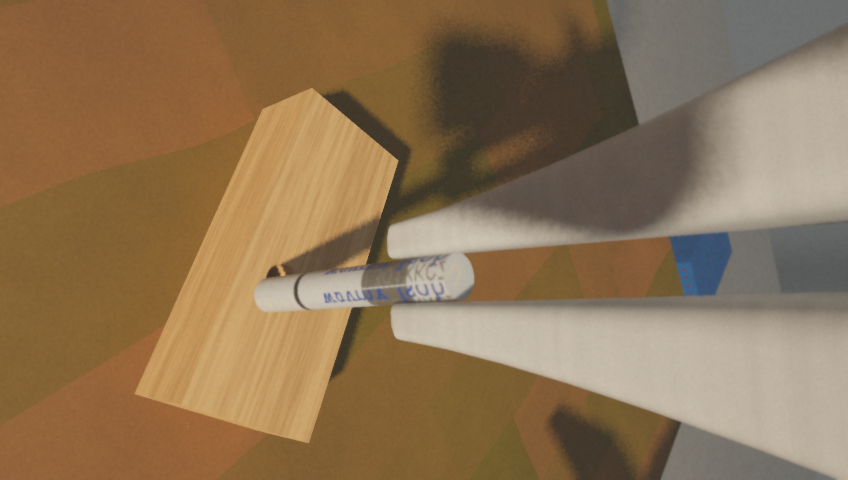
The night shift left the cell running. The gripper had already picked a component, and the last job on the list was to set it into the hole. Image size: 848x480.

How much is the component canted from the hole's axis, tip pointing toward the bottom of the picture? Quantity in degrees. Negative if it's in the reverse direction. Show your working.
Tip at (269, 295)
50 mm back along its center line: (439, 278)
If it were straight, that would be at (441, 288)
The difference has a component of 9.8 px toward the top of the picture
At about 6.09 px/mm, that's 9.8 / 6.09 = 1.6 mm
Its rear end leans asin(1.6 / 50) = 2° that way, so its tip points toward the bottom of the picture
Answer: 2

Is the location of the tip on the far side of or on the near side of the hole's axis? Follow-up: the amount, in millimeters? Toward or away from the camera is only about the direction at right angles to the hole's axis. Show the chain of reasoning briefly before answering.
Tip at (269, 295), hole at (282, 280)
Gap along the axis ≈ 7.5 mm
Pushed straight in, it lands at (251, 295)
Its miss has a component of 31.4 px to the near side
Scale that way ≈ 3.67 px/mm
Offset = 31.4 / 3.67 = 8.6 mm
Answer: 8.6 mm to the near side
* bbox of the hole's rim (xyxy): [267, 263, 296, 297]
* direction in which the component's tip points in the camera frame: [-0.74, 0.12, 0.66]
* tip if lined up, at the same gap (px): (300, 279)
